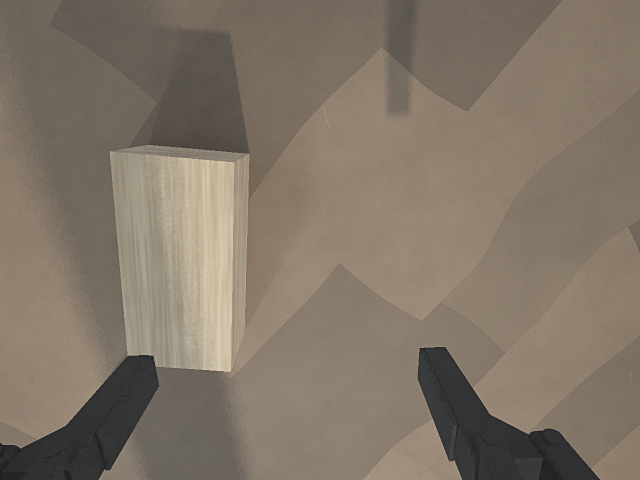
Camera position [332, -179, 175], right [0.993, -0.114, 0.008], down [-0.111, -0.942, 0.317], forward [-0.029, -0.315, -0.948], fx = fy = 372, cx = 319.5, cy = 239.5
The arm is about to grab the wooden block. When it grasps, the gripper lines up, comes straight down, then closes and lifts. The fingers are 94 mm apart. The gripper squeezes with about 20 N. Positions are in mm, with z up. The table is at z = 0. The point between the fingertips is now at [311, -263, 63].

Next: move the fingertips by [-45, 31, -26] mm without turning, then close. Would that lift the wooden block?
No.
